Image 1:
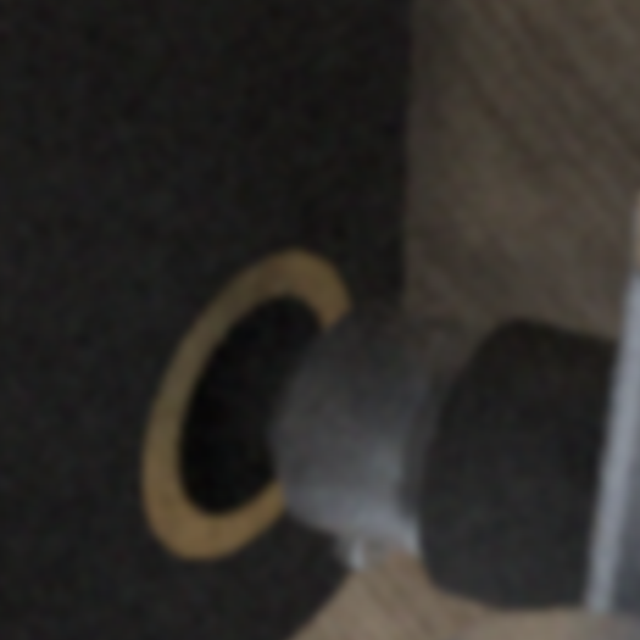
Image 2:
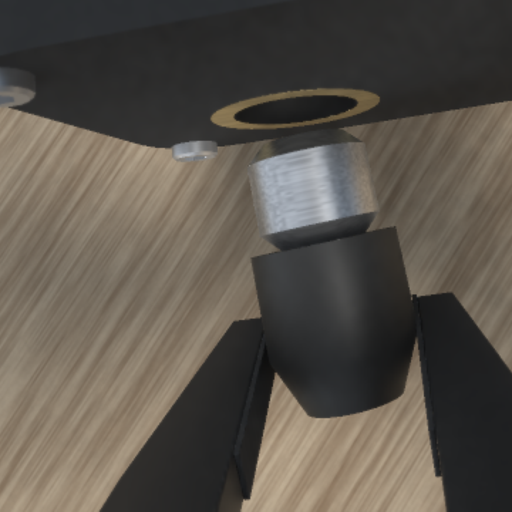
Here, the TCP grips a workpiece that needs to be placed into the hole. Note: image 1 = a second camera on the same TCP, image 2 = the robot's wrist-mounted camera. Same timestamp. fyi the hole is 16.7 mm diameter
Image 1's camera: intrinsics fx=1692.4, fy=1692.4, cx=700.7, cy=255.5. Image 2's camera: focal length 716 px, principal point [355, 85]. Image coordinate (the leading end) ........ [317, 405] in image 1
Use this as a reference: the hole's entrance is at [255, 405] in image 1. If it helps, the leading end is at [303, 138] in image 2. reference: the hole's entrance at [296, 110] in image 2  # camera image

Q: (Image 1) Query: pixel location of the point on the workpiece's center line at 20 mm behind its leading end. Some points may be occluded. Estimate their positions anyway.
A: [570, 477]
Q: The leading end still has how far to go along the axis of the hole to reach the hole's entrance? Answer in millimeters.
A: 3.5 mm
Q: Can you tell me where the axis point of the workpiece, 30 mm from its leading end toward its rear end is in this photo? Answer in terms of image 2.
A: [348, 367]
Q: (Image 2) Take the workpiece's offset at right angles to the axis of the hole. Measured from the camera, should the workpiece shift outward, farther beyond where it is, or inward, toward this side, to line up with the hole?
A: Inward
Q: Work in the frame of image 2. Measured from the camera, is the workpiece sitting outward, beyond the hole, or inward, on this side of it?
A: Outward
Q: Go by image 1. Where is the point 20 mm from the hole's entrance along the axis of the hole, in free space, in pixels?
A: [498, 503]
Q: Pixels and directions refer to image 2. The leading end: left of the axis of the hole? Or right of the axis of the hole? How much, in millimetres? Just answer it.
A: Right, 0.5 mm
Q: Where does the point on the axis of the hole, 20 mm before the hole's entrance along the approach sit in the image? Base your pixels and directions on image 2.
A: [314, 263]
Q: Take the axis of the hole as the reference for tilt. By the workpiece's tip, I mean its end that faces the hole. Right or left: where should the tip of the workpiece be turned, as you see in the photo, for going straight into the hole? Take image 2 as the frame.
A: right
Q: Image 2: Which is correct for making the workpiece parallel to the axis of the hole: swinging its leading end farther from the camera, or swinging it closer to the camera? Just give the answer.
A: Farther
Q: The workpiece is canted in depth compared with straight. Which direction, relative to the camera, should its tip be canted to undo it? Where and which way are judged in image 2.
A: Away from the camera
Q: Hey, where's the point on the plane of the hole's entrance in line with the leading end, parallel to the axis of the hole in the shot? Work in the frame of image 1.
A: [277, 389]
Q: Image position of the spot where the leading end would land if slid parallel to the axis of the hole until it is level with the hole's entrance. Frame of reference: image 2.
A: [300, 113]
